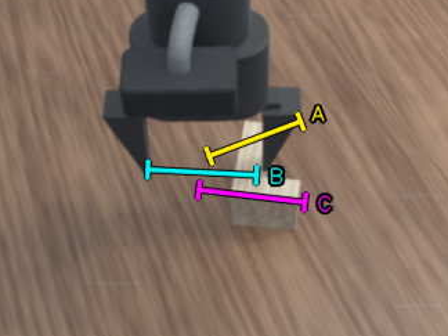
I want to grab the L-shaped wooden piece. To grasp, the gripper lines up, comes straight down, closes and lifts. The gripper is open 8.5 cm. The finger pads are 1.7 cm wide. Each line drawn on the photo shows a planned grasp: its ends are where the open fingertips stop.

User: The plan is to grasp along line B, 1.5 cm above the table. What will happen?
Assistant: A finger hits the L-shaped wooden piece on the way in.
